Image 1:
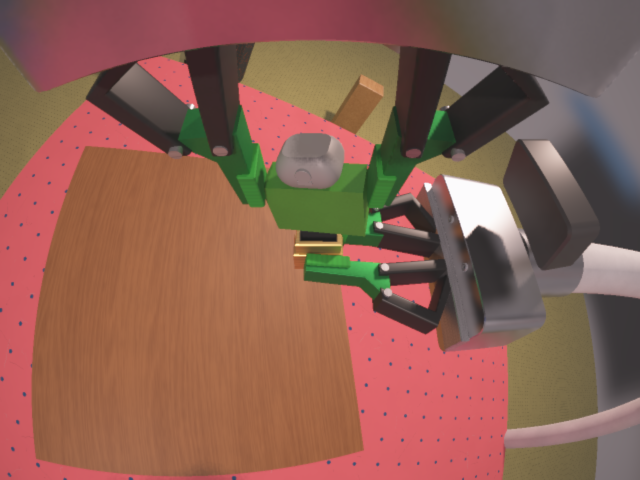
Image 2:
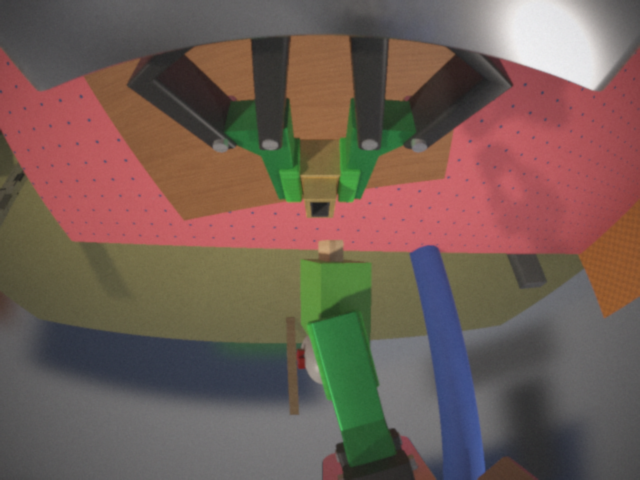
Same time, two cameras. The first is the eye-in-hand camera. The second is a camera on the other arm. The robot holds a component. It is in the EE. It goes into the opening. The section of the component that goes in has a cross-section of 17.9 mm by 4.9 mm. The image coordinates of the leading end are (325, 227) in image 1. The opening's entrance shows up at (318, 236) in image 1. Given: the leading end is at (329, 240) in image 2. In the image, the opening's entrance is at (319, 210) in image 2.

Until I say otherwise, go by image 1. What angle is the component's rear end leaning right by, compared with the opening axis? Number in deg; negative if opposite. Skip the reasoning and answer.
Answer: -9
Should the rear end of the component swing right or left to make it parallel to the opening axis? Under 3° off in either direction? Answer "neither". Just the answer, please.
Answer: right
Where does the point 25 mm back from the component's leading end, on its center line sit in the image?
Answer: (318, 193)
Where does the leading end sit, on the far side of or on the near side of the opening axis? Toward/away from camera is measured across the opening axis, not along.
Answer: near side
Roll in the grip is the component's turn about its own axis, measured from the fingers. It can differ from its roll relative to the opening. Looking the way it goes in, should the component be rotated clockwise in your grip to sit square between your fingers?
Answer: No
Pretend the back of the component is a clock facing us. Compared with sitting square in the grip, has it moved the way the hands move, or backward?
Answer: It has moved the way the hands move, 12°.
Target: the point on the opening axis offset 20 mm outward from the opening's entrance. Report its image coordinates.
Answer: (318, 212)
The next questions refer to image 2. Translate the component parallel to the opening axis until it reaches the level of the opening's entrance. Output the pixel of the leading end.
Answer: (329, 207)
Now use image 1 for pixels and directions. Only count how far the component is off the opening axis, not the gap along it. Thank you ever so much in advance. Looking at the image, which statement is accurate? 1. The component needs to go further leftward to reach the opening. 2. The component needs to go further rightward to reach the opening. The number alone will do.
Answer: 1
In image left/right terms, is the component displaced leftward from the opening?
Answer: No
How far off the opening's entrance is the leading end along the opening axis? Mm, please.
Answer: 13 mm
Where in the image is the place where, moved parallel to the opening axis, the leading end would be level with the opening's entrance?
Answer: (325, 241)
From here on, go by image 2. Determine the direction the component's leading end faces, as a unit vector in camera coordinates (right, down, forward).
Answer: [-0.01, -1.00, 0.03]
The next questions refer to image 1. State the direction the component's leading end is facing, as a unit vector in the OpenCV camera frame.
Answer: [0.15, 0.55, 0.82]
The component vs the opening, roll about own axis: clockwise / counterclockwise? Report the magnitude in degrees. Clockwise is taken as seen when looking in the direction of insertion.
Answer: 12° clockwise
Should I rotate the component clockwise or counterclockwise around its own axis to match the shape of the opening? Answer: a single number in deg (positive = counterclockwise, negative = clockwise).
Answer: 12
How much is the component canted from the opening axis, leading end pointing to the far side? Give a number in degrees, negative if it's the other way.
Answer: 1
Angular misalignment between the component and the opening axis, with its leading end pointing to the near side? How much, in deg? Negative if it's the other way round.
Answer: -1
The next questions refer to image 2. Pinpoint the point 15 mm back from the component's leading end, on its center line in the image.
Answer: (330, 281)
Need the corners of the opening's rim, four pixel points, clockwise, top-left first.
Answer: (311, 202), (328, 202), (327, 216), (312, 216)
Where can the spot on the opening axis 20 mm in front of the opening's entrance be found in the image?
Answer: (319, 261)
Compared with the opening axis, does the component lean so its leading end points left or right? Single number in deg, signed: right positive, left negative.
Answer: 0
